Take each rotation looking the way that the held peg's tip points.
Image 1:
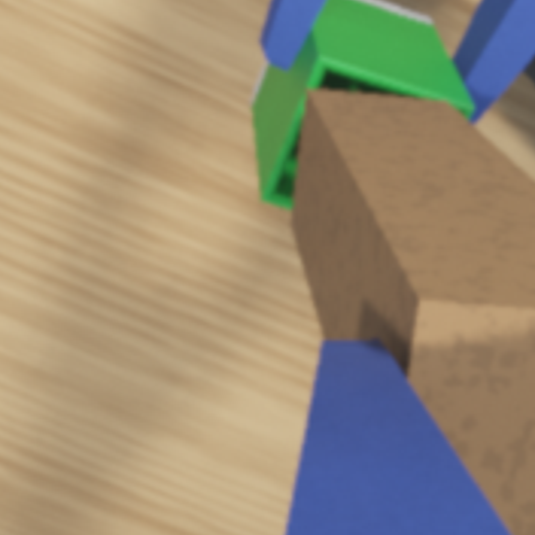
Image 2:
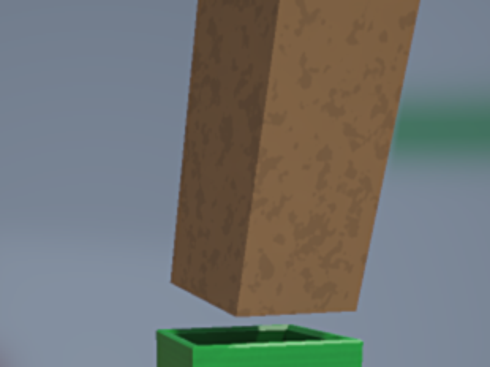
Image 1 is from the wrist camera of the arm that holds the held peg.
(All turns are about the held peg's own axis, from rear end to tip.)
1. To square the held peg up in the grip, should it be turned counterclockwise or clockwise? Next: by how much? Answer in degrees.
6° counterclockwise
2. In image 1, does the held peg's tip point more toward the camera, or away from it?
Away
